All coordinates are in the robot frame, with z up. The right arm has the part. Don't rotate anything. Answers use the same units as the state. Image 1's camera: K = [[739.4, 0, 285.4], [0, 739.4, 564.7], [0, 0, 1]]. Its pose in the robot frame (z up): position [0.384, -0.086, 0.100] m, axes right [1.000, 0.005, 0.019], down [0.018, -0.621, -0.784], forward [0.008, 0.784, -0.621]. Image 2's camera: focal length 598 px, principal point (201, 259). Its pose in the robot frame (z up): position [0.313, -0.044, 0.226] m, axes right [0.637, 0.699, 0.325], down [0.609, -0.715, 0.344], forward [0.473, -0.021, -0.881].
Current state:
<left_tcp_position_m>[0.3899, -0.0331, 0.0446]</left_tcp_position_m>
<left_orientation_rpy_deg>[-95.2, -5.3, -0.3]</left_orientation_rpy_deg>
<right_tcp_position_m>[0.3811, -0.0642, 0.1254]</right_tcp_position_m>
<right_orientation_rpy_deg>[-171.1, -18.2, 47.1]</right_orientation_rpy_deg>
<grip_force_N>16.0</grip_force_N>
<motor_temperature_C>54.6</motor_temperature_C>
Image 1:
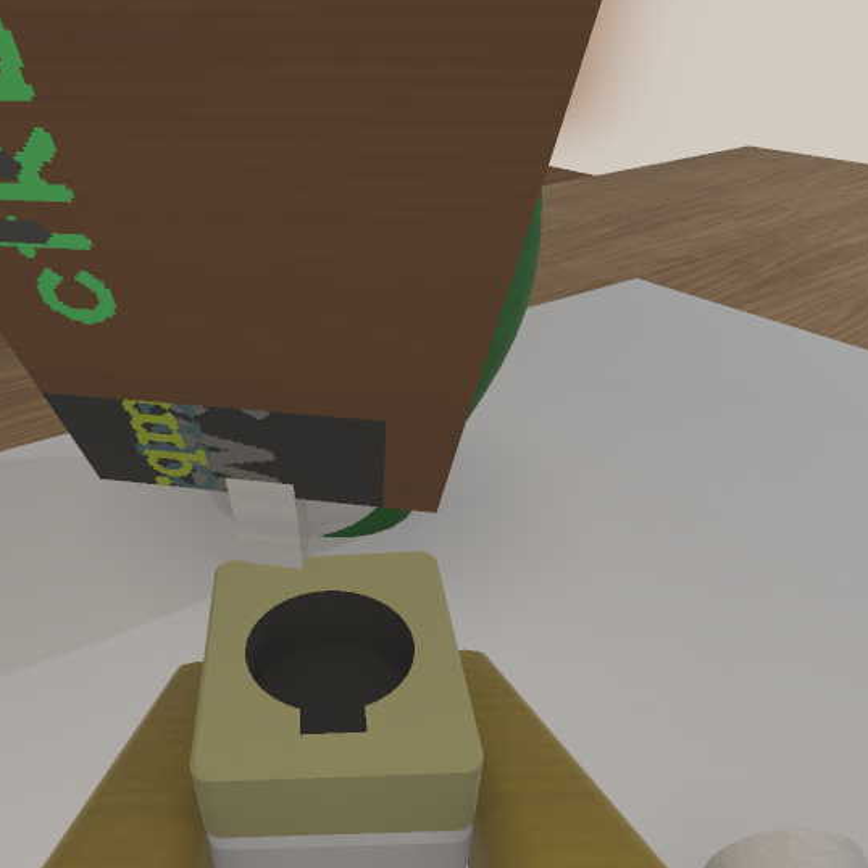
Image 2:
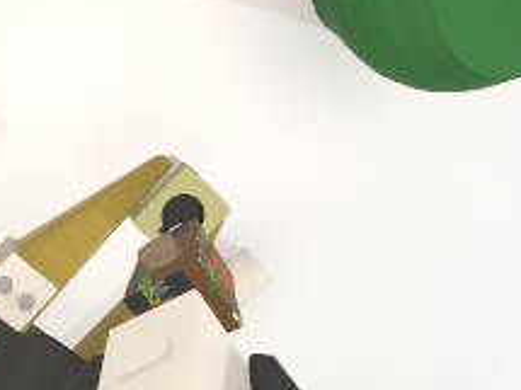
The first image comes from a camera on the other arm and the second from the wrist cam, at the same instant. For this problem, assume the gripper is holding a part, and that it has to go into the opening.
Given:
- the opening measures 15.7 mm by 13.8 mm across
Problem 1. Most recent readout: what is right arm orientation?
[-171.1, -18.2, 47.1]
